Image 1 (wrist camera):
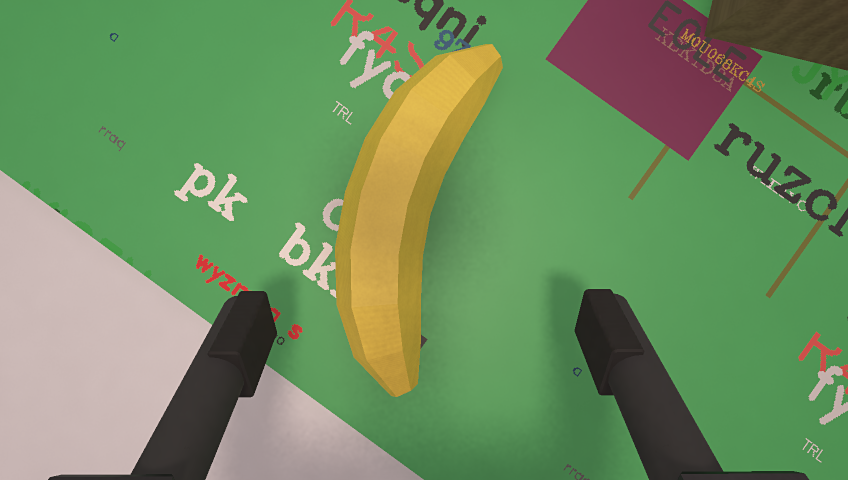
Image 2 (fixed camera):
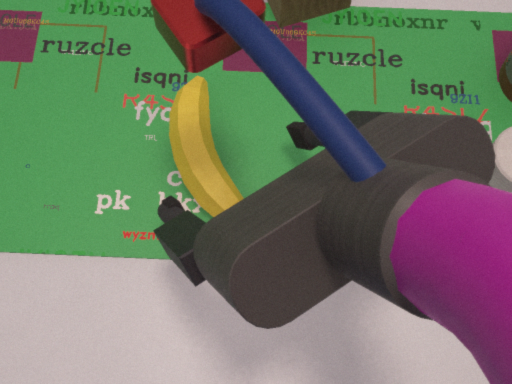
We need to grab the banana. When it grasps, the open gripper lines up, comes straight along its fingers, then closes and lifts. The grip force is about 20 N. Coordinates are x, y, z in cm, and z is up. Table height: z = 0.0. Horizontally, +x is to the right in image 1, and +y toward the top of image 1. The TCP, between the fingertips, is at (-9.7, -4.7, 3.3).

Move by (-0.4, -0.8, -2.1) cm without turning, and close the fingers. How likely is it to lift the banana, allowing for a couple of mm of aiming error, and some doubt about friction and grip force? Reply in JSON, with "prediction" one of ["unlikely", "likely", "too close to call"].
{"prediction": "too close to call"}

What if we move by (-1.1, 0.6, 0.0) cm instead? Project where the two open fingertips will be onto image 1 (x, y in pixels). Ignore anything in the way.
(235, 292) and (540, 290)

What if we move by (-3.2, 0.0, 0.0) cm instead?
(166, 312) and (472, 310)

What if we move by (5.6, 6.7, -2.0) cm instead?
(455, 109) and (719, 107)

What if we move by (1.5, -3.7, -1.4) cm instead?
(333, 420) and (611, 418)
